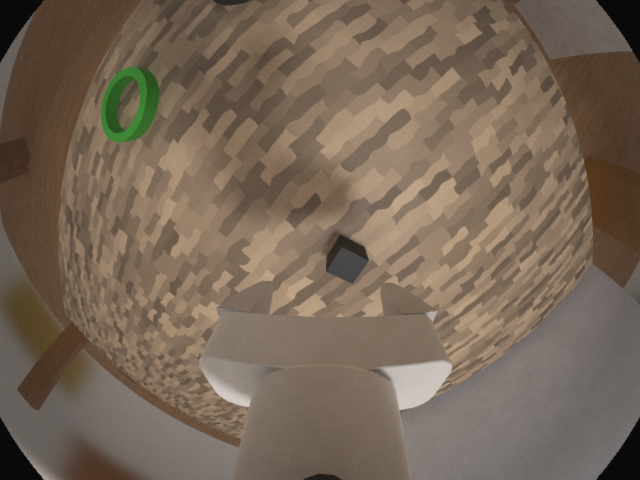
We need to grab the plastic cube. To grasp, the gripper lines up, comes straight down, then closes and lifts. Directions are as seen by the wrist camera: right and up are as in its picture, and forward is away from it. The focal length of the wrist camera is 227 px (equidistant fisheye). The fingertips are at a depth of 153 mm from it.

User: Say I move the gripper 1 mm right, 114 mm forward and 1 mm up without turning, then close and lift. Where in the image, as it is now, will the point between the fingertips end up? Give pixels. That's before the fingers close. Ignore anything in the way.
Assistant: (324, 266)

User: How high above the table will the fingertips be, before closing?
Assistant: 9 mm

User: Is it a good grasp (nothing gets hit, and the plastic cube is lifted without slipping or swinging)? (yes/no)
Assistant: no

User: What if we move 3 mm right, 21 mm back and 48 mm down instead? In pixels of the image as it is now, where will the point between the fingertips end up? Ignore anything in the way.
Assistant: (332, 364)

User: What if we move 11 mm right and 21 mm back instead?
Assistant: (346, 294)

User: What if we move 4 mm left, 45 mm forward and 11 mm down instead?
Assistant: (321, 288)

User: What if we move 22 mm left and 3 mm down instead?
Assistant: (294, 290)
